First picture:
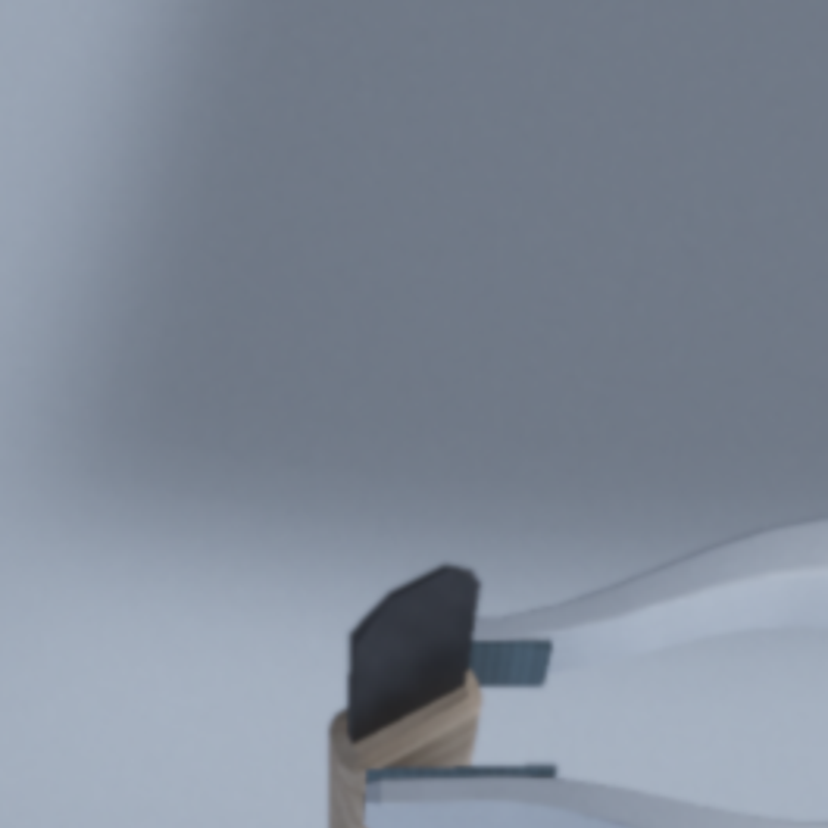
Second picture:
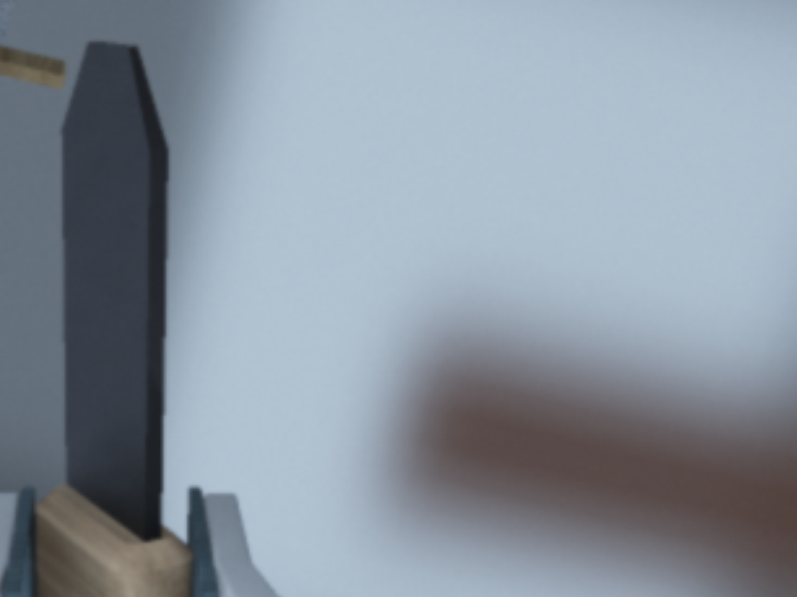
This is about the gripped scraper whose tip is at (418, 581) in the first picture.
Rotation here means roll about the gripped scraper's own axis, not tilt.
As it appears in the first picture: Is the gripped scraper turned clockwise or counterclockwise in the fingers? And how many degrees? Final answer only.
Counterclockwise, 28°
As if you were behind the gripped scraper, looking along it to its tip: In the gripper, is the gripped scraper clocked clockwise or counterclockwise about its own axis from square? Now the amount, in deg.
Clockwise, 28°
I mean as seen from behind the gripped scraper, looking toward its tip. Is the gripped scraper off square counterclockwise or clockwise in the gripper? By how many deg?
Clockwise, 28°
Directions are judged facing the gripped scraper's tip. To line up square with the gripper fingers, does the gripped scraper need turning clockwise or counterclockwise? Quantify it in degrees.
Clockwise, 28°
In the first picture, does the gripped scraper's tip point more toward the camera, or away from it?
Toward
